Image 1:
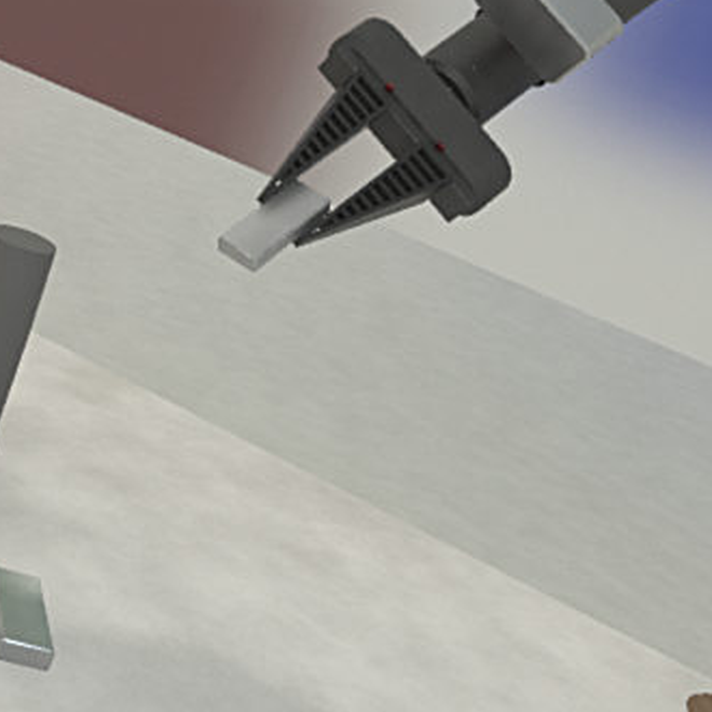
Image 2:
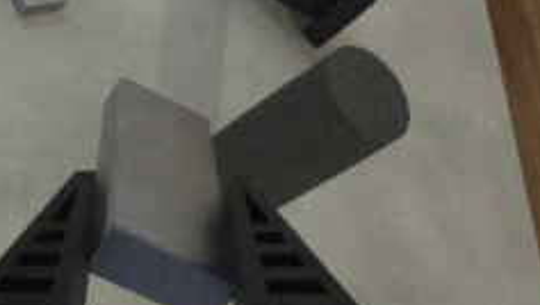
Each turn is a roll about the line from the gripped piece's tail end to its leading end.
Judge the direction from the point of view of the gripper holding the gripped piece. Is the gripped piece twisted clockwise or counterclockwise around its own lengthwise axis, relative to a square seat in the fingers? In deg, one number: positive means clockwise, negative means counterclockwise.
28.3
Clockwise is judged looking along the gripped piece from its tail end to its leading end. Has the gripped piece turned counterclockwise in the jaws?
no
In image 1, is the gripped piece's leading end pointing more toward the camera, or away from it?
toward
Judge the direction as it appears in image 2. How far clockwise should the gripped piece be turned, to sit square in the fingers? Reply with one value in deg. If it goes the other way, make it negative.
-28.3
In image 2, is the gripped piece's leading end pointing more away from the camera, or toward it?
away
